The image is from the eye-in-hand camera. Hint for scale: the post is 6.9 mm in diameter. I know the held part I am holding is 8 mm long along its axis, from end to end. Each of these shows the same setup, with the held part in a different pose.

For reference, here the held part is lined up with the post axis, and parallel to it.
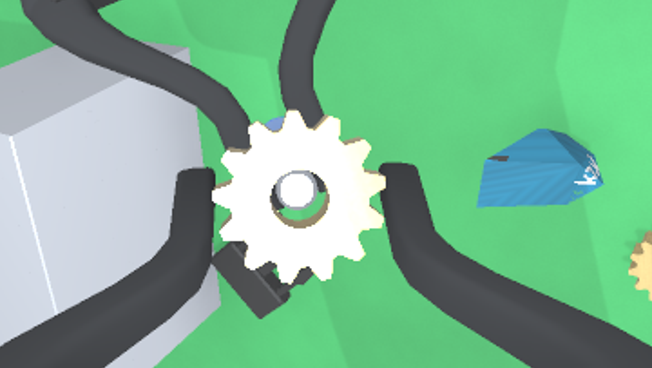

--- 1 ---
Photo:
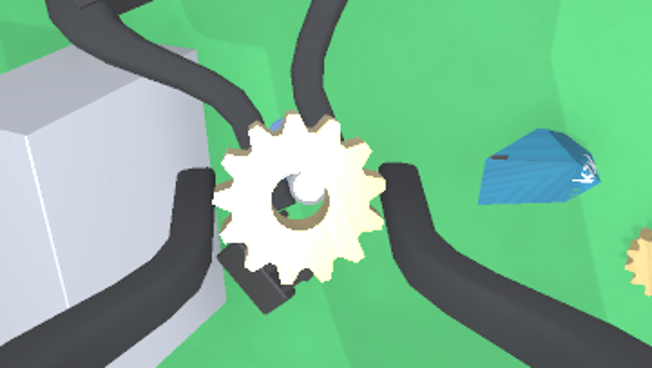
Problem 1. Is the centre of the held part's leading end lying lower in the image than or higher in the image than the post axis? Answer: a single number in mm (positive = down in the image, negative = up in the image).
0
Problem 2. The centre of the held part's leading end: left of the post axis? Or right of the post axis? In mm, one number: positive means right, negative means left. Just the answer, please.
-3
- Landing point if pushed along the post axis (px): (294, 184)

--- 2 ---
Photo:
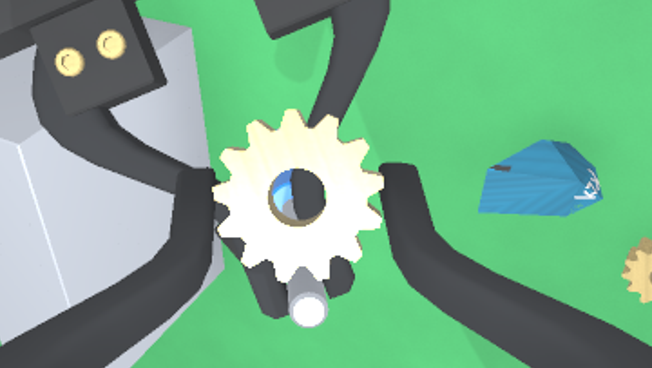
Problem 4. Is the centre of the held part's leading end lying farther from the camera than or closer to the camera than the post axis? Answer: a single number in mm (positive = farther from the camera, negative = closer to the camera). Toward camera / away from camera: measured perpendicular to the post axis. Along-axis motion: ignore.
-22
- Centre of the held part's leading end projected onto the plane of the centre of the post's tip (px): (299, 187)

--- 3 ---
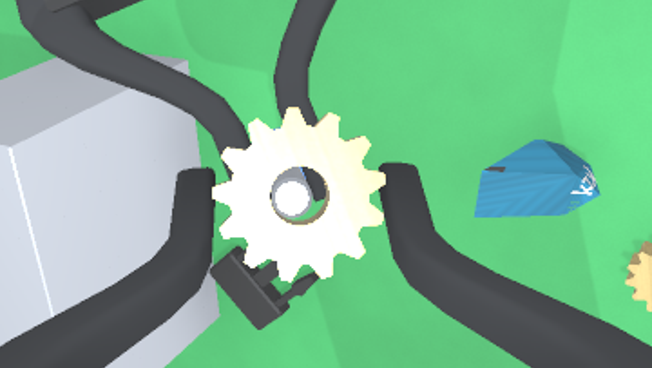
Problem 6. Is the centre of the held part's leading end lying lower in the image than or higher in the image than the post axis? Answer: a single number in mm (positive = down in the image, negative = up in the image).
-1
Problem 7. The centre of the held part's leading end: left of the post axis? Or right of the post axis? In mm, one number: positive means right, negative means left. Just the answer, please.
+1
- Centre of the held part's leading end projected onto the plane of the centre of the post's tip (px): (297, 190)
